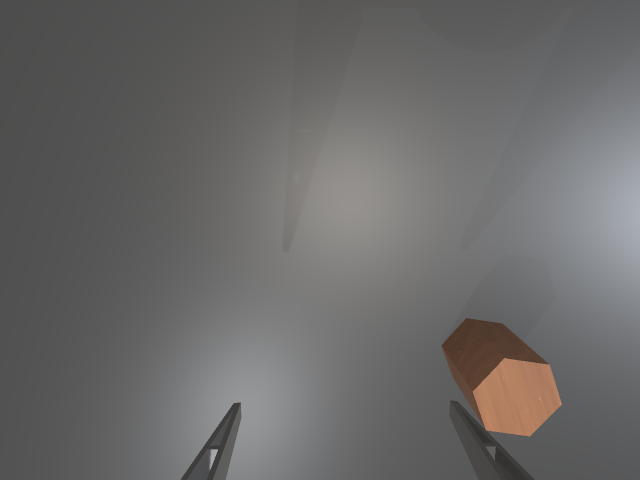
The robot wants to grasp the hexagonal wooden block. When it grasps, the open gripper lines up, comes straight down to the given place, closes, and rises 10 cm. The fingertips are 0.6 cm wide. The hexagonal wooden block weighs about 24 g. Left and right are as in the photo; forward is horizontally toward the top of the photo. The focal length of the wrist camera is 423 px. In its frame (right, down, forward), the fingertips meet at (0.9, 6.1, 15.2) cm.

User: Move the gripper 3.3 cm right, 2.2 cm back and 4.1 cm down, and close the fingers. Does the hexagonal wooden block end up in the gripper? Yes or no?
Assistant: No

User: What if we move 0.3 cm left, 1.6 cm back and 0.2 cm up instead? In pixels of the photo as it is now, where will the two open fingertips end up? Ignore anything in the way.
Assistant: (231, 453) and (439, 451)
